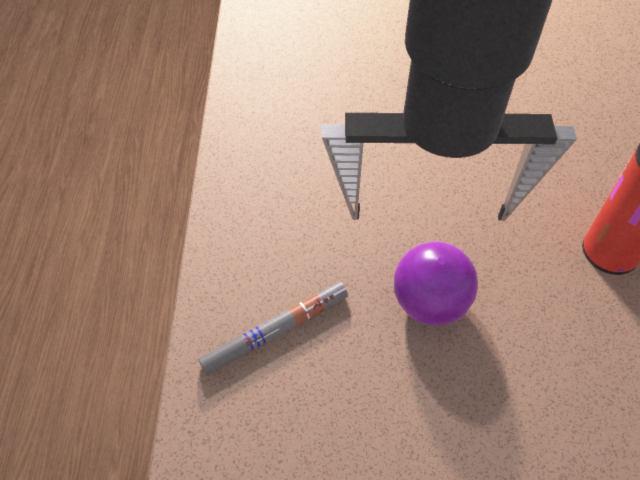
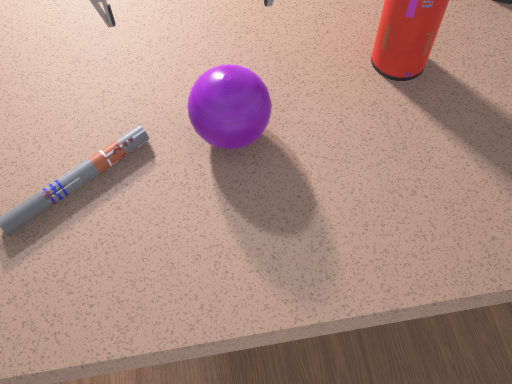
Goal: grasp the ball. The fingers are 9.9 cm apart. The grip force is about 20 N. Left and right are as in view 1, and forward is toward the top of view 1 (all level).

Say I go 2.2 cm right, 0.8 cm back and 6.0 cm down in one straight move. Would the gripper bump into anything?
No.
